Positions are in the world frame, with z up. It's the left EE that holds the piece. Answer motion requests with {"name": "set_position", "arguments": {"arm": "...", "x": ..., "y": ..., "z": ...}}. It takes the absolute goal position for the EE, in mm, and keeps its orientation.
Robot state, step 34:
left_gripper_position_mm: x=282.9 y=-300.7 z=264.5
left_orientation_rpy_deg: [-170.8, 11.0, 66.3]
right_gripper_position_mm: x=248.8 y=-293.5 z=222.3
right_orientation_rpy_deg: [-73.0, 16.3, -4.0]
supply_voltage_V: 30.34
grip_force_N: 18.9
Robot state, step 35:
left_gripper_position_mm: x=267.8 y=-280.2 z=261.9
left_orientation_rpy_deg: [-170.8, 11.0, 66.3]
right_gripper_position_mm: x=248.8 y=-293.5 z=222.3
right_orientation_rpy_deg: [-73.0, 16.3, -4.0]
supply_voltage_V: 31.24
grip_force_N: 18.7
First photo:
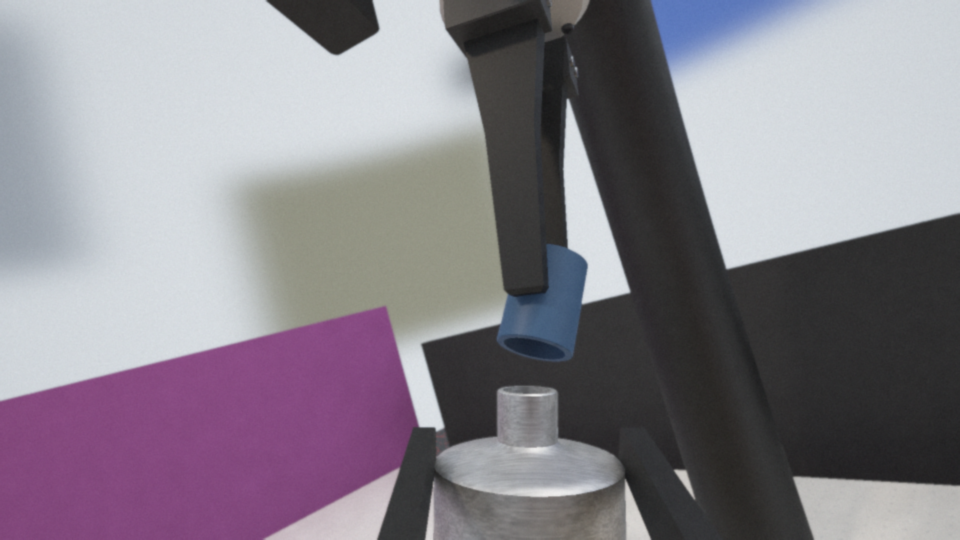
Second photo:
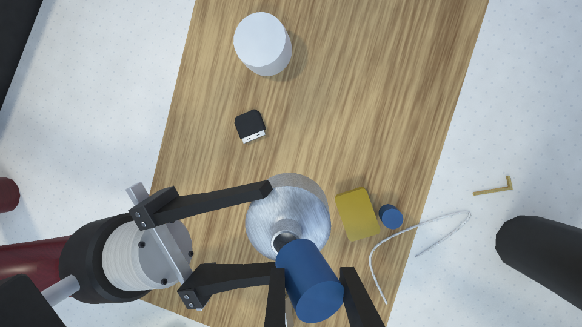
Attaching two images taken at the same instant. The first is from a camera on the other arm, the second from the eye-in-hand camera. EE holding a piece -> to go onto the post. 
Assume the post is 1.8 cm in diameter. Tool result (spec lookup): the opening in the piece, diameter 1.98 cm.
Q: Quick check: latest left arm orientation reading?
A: [-170.8, 11.0, 66.3]
